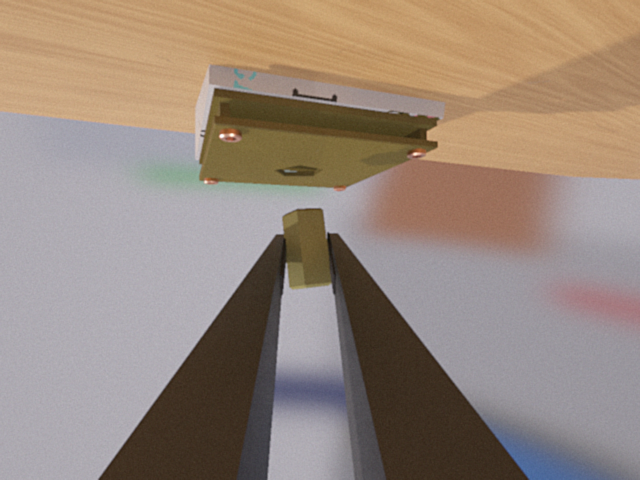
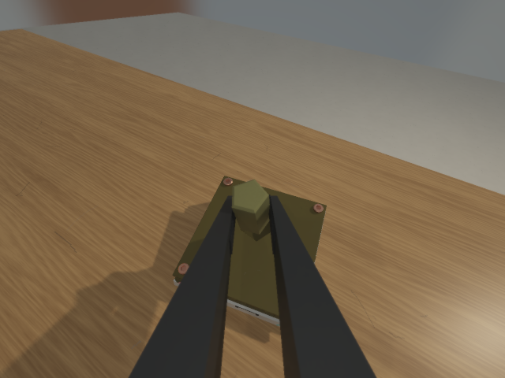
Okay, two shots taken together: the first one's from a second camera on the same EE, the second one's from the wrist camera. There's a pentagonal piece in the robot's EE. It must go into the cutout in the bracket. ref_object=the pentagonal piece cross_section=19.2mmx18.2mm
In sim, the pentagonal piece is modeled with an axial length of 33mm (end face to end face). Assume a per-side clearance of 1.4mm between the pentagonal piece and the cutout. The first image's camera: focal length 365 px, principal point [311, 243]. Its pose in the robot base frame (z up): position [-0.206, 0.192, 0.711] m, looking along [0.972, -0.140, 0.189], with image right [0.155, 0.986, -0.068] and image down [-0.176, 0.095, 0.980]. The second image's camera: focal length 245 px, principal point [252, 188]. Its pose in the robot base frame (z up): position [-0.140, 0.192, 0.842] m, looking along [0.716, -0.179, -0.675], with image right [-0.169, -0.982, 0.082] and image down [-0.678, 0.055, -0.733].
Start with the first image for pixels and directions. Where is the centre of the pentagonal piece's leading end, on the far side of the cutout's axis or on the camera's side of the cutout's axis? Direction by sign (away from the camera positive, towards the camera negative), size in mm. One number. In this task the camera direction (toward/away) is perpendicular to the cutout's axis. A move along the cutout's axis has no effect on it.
-6.2

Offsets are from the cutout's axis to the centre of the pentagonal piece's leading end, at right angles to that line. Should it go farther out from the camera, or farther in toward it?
Farther out from the camera, 6.2 mm.

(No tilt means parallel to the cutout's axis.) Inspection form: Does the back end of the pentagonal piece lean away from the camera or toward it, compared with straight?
The back end leans 5° toward the camera.

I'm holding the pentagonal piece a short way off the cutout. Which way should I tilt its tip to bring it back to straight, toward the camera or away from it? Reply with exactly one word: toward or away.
toward

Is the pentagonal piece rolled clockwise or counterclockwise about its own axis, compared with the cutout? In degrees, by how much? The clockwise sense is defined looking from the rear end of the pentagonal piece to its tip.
Counterclockwise, 20 degrees

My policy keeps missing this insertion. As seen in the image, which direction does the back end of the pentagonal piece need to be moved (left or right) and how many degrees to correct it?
Left, 5 degrees

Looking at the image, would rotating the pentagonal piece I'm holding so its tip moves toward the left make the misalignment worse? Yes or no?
Yes

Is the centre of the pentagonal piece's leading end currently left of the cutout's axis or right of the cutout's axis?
Right

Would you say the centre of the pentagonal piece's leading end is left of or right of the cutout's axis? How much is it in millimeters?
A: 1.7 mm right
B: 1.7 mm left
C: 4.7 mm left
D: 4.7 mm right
A

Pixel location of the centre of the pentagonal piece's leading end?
[304, 212]

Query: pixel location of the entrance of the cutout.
[299, 172]

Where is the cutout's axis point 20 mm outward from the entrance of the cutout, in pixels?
[300, 215]

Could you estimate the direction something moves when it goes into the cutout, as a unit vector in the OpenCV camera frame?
[-0.02, -1.00, 0.04]

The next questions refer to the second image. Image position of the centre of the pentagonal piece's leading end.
[254, 220]

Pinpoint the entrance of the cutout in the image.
[256, 224]

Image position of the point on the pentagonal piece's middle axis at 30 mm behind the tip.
[249, 198]

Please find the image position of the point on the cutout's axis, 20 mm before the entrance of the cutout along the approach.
[257, 210]

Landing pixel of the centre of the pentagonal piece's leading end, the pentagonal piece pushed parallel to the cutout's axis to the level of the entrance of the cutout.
[254, 233]

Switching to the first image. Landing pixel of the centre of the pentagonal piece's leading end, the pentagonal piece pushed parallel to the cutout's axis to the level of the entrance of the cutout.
[303, 168]

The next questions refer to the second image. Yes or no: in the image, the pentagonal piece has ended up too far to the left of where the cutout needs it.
Yes

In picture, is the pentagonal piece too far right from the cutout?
No
